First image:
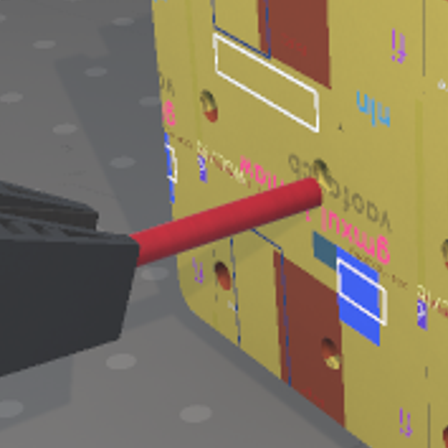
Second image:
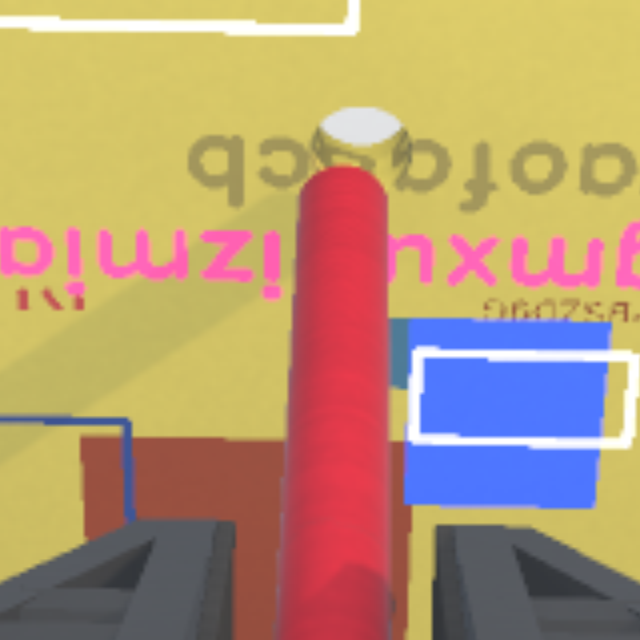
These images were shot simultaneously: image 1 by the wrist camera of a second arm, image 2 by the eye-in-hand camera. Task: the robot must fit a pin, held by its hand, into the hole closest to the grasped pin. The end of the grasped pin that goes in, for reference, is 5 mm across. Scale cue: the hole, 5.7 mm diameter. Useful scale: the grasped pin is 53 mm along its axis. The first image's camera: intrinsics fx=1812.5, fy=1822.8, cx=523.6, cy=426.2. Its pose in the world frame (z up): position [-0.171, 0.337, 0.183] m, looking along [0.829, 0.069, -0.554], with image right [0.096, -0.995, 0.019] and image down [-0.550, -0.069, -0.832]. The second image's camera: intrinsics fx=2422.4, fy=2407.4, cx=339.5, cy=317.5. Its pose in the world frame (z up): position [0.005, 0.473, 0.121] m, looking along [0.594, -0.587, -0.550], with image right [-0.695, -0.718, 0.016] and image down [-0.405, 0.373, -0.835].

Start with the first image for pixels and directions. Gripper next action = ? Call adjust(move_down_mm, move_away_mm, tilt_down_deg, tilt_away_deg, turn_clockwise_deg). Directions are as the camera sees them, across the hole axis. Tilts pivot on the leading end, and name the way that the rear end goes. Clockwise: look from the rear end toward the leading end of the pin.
adjust(-1.9, -2.2, 0, 0, 0)
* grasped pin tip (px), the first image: (313, 191)
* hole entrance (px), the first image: (322, 176)
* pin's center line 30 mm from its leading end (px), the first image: (148, 246)
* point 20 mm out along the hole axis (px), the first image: (213, 211)
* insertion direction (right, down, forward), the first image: [0.77, -0.34, 0.54]
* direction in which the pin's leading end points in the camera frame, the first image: [0.77, -0.34, 0.54]
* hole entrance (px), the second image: (361, 151)
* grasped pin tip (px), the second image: (343, 204)
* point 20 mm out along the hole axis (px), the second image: (358, 355)
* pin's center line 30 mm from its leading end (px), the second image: (334, 543)
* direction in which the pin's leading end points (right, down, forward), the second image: [0.01, -0.55, 0.84]
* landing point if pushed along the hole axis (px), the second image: (343, 194)
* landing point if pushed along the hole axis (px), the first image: (319, 189)
